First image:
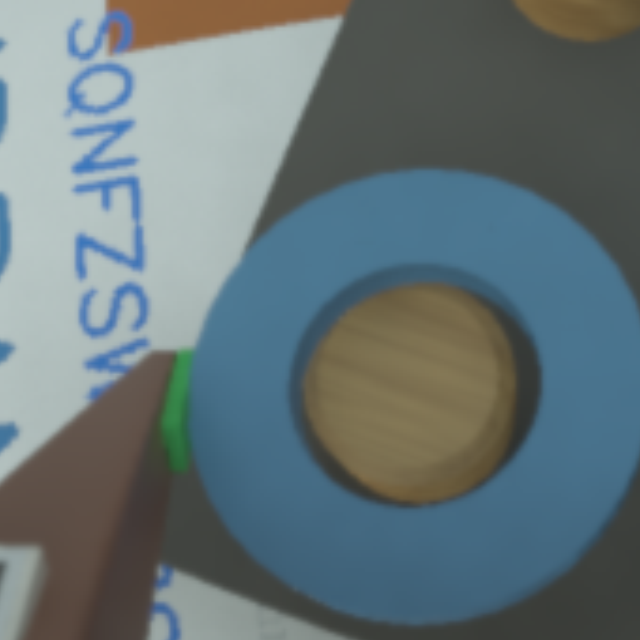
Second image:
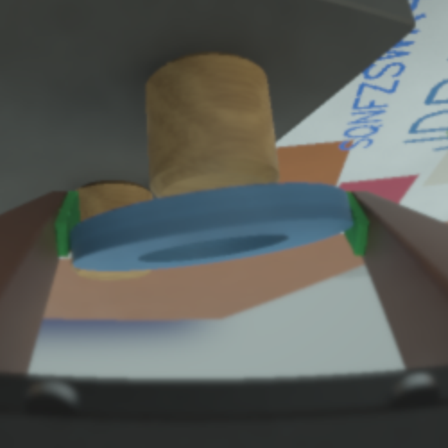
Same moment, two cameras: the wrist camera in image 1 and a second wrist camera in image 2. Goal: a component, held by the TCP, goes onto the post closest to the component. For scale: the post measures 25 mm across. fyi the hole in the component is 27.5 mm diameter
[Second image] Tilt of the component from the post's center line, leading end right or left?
Left

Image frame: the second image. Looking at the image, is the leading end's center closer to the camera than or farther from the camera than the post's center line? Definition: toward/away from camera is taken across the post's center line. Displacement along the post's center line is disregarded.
Closer

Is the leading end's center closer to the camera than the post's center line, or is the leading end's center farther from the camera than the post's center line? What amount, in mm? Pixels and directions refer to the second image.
3.6 mm closer

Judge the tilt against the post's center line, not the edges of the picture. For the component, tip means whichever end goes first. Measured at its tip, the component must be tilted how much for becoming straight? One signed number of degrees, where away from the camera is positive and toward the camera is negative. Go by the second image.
+8°

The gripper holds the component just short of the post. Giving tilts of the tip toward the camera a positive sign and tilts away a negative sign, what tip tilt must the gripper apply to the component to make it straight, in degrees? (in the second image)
-8°
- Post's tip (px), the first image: (407, 377)
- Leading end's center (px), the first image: (421, 397)
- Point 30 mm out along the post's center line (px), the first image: (381, 318)
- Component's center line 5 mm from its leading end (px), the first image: (414, 384)
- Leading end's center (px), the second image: (208, 218)
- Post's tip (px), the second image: (215, 193)
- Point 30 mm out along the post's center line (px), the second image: (229, 351)
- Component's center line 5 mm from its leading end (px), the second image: (212, 245)
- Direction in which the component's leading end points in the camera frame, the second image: [-0.13, -0.95, 0.27]
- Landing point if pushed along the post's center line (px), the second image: (206, 187)
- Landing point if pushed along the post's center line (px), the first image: (424, 406)
